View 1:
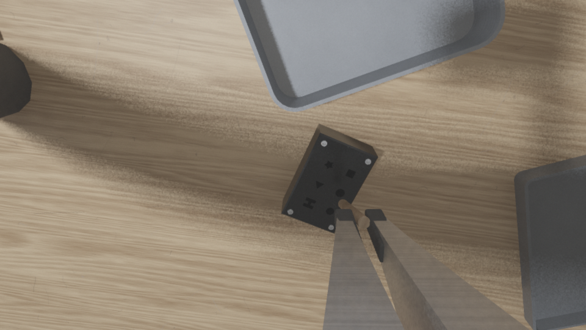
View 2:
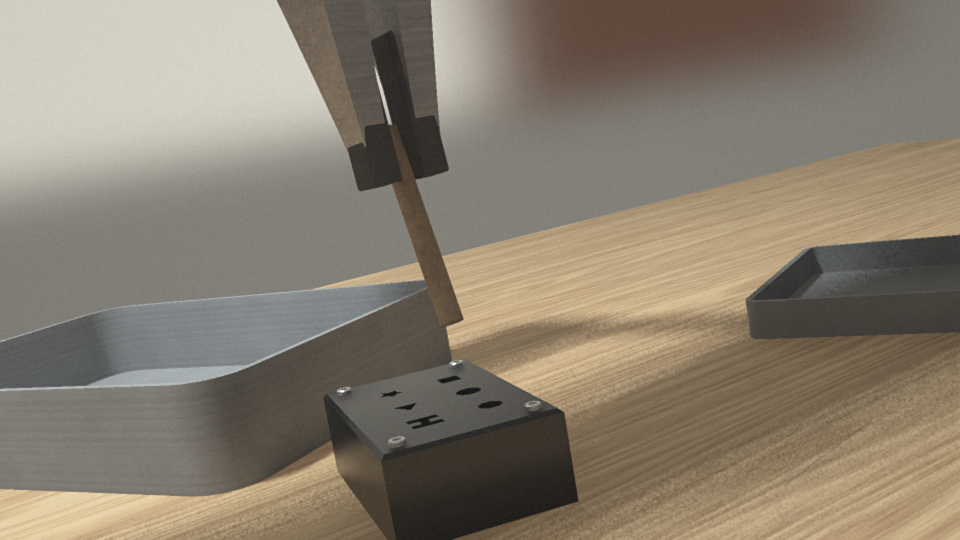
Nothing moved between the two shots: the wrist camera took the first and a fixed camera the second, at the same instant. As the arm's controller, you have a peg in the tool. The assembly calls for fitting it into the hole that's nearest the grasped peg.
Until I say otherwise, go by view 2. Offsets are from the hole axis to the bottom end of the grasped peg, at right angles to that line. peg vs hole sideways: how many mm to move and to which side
1.1 mm, right
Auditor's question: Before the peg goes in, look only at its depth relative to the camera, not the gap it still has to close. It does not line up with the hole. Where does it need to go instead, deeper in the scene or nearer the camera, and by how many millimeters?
Nearer the camera, 1.2 mm
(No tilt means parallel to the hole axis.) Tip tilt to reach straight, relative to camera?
18.5° away from the camera.
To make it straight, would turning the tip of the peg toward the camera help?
No
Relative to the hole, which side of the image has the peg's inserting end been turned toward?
Right
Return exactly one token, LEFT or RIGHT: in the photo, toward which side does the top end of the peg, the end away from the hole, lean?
LEFT
